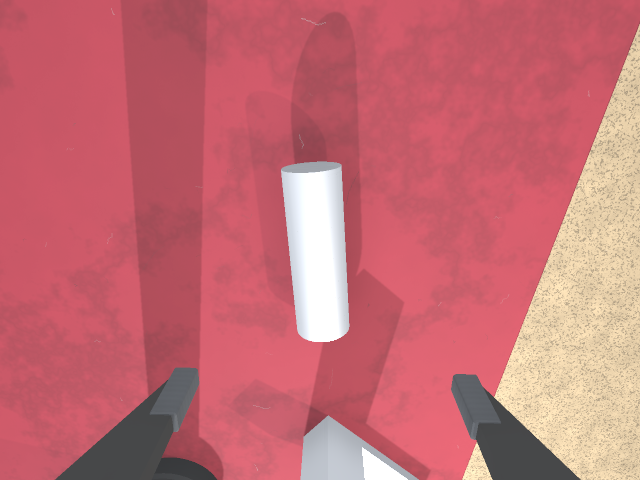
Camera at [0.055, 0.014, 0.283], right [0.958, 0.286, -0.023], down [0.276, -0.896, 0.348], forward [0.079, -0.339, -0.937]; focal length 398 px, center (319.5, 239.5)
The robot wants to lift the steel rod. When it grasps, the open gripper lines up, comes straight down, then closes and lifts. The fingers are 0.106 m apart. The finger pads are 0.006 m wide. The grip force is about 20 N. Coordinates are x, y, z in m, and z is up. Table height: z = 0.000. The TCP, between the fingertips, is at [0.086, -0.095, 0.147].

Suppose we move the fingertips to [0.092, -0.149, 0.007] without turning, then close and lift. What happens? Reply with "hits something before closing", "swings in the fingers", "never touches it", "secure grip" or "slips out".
swings in the fingers

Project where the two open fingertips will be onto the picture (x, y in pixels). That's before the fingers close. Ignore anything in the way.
[247, 314] and [380, 317]

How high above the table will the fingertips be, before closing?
0.007 m
